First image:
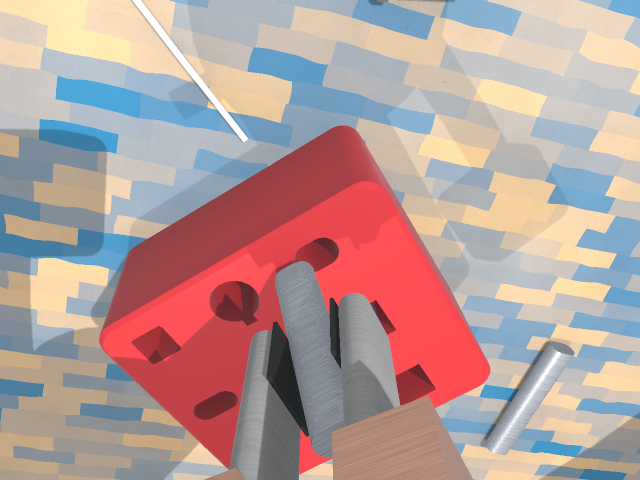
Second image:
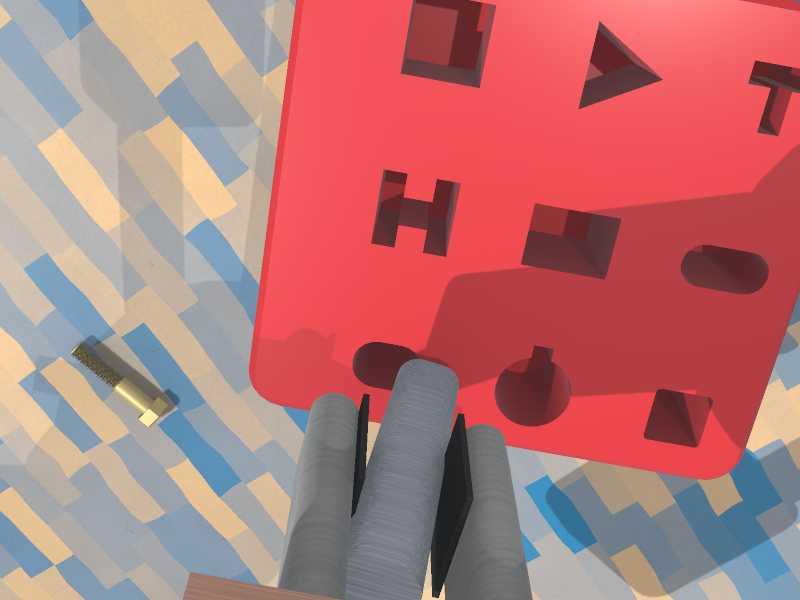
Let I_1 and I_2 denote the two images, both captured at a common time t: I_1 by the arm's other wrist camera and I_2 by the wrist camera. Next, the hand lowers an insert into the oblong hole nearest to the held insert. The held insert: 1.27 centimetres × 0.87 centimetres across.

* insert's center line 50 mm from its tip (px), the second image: [394, 515]
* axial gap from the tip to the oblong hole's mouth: 0.4 cm

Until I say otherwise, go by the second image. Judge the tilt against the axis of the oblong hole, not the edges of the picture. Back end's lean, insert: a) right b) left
b

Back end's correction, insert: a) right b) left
a
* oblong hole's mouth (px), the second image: [386, 366]
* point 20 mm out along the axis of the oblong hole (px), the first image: [323, 291]
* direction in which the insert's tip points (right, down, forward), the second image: [0.13, -0.33, 0.93]
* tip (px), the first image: [294, 276]
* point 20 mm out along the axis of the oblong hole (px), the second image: [380, 411]

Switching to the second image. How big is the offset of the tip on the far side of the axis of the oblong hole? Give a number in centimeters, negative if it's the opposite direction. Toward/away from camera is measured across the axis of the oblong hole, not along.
0.1
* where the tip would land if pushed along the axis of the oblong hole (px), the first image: [293, 269]
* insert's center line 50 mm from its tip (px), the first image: [324, 381]

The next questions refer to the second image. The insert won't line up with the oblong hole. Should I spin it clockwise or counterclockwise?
Spin it 4° counterclockwise.

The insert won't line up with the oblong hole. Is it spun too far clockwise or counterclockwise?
It's spun 4° too far clockwise.
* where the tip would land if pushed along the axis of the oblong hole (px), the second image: [428, 372]

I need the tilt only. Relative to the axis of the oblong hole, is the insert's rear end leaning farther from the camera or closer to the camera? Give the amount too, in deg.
closer, 1°
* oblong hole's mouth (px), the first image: [316, 255]
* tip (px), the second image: [428, 381]

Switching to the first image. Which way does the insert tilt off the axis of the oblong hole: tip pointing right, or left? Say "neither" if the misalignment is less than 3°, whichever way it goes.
left

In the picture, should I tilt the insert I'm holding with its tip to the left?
No
